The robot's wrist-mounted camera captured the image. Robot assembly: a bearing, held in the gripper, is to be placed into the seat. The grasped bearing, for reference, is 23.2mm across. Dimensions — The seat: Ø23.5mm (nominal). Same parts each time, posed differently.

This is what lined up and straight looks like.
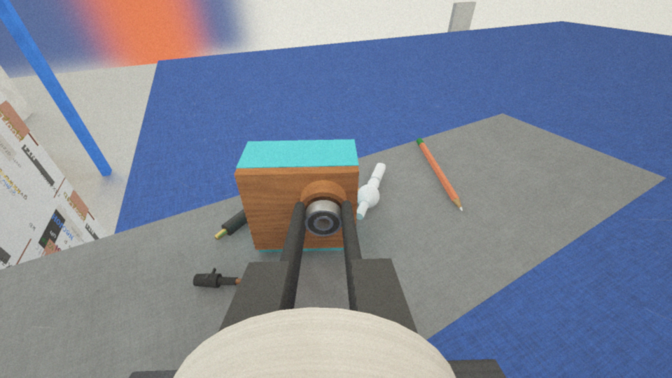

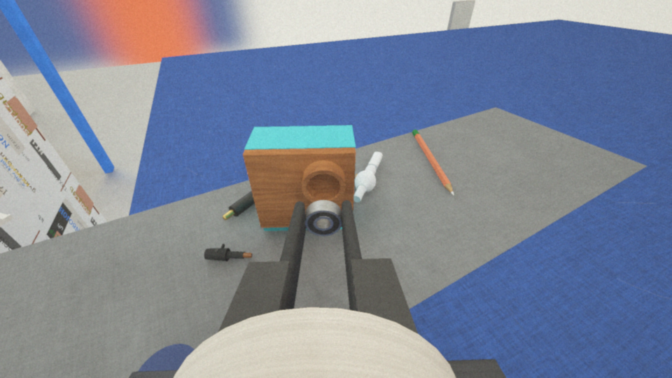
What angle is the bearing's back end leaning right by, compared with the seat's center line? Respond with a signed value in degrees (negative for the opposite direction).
0
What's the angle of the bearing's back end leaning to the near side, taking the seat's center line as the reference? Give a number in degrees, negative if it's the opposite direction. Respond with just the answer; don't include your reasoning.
0
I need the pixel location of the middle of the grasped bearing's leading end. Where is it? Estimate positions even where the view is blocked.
(323, 213)
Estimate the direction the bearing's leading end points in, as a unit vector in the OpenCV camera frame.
[-0.03, -0.62, 0.78]
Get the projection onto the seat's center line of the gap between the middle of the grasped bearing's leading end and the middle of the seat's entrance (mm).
26.6

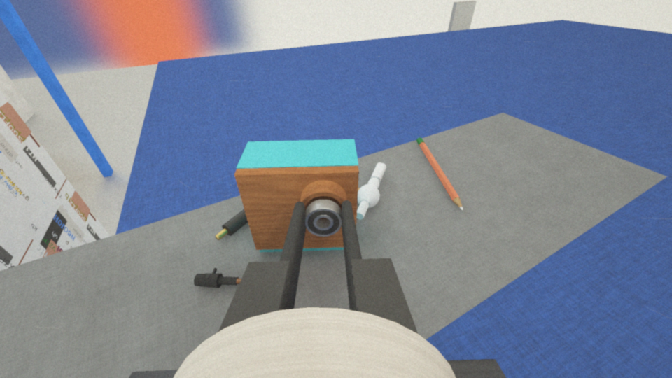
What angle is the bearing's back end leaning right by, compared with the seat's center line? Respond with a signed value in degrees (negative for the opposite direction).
0
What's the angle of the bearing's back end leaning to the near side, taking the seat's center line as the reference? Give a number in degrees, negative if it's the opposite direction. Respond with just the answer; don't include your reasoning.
4
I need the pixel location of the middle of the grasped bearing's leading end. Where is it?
(323, 213)
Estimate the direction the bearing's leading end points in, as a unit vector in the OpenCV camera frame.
[-0.03, -0.56, 0.83]
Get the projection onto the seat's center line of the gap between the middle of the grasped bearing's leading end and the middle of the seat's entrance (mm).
3.0

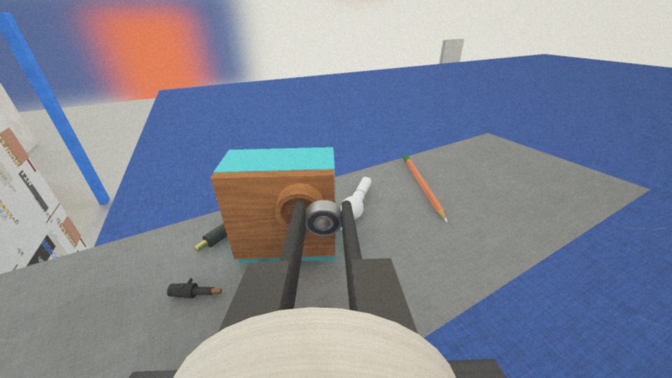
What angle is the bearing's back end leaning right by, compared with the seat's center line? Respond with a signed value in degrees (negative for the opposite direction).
0
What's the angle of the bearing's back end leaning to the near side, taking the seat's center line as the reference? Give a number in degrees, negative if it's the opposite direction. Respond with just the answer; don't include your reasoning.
-6
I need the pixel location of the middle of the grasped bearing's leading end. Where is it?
(323, 213)
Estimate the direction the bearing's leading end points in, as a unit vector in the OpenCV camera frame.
[-0.03, -0.62, 0.78]
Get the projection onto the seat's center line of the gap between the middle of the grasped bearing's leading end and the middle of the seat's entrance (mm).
1.7

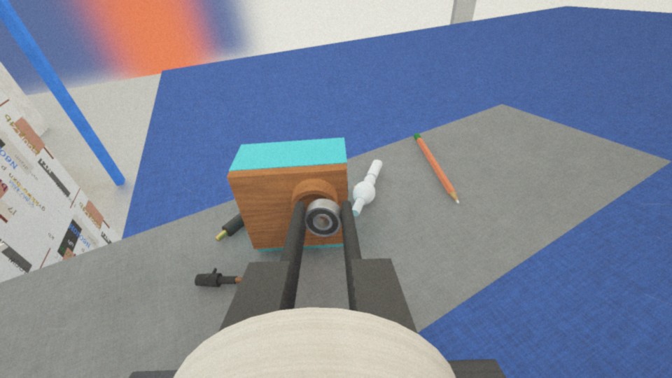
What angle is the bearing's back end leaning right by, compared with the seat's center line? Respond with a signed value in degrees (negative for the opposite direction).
-8
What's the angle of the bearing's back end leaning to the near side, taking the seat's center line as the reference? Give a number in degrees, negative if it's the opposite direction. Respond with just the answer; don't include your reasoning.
6
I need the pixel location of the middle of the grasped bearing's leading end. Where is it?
(324, 213)
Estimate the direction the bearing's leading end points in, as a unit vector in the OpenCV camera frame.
[0.11, -0.52, 0.85]
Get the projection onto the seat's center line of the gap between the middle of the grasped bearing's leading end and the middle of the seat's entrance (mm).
7.6

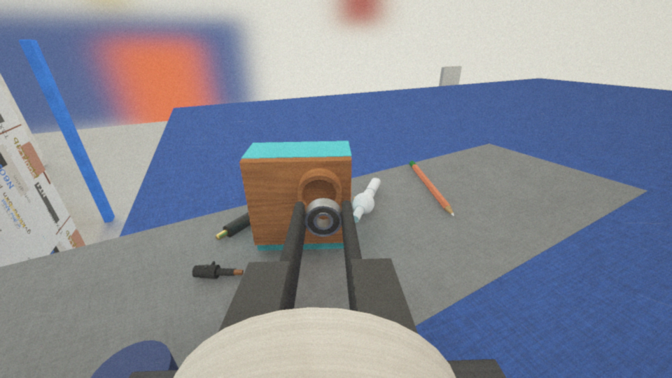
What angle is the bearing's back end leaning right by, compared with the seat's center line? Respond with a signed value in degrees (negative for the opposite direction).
0
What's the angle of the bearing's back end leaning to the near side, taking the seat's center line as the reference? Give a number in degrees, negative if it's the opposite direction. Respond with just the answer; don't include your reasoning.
0
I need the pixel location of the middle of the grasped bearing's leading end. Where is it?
(323, 213)
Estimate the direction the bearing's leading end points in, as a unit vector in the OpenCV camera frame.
[-0.03, -0.46, 0.89]
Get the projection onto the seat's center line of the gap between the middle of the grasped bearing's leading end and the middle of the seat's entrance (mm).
20.3

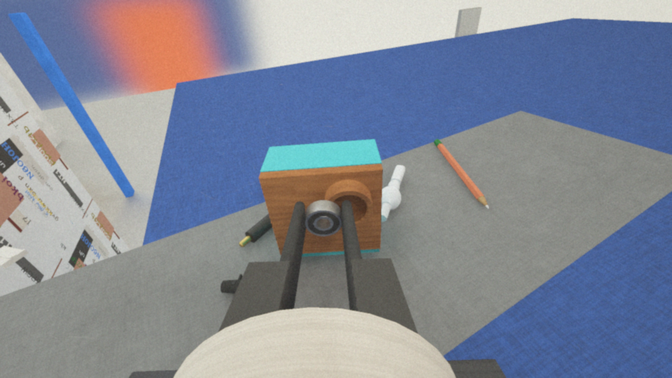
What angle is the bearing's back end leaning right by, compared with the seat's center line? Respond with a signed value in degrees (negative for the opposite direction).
1
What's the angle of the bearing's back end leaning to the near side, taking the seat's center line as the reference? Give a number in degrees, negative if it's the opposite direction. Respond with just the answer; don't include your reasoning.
-3
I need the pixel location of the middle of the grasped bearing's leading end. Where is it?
(323, 213)
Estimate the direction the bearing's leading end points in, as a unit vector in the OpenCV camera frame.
[-0.03, -0.62, 0.78]
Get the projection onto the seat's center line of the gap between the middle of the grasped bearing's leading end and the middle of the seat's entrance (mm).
1.1
